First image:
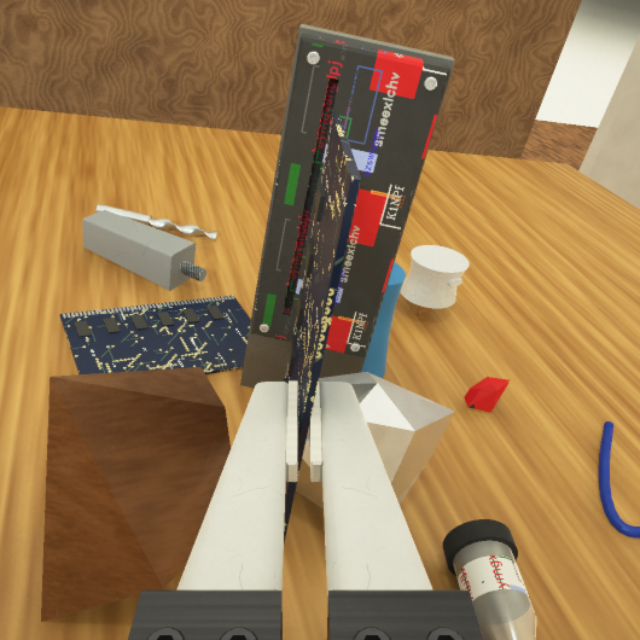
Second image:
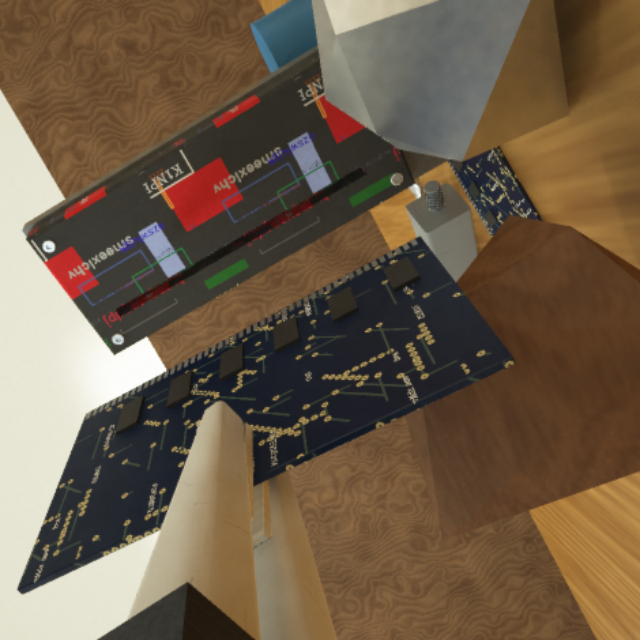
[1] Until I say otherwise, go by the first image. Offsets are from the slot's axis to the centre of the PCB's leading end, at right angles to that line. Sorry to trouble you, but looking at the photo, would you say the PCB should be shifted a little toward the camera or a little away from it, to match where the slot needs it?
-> away

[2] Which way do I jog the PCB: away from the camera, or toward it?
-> away

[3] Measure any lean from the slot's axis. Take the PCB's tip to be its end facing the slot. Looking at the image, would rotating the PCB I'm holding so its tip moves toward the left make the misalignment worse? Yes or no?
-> Yes

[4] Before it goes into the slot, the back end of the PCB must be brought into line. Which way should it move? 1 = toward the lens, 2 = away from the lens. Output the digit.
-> 2

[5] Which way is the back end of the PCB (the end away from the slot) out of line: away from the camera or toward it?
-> Toward it

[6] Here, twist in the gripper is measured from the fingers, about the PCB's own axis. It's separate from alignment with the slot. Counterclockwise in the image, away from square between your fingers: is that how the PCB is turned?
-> No

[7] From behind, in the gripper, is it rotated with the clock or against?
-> with

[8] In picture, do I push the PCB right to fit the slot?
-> No

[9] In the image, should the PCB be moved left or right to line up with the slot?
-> Left

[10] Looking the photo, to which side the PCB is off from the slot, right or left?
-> Right
